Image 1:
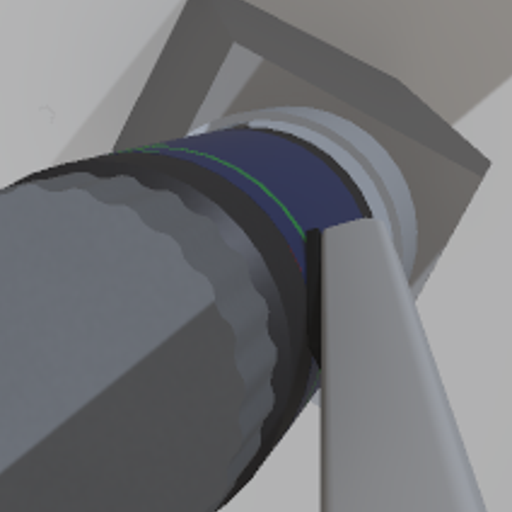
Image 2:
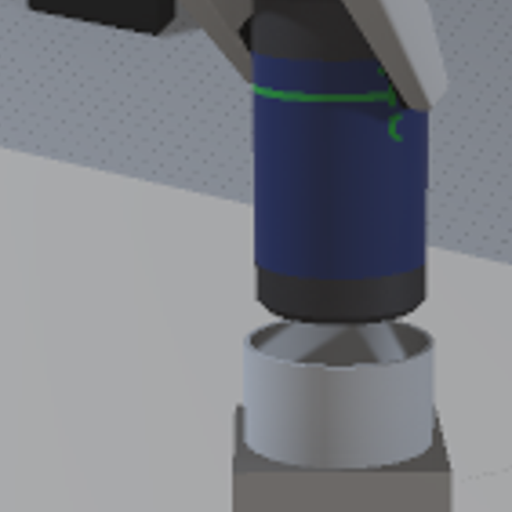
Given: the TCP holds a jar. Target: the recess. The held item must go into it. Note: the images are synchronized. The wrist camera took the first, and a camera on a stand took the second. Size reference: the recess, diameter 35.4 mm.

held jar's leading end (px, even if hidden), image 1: [254, 255]
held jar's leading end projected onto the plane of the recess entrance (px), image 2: [340, 340]
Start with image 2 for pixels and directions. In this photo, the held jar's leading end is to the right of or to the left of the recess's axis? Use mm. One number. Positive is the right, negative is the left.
0.4
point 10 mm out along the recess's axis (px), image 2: [339, 291]
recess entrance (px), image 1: [263, 250]
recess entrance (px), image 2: [338, 340]
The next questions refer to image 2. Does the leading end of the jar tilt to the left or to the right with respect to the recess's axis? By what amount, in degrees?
0 deg
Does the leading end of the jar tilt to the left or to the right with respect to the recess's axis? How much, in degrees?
0 deg
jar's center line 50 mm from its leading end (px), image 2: [340, 53]
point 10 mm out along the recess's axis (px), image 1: [248, 261]
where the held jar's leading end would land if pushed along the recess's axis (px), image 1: [265, 248]
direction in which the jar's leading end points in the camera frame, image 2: [0.02, 0.97, 0.25]
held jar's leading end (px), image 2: [341, 305]
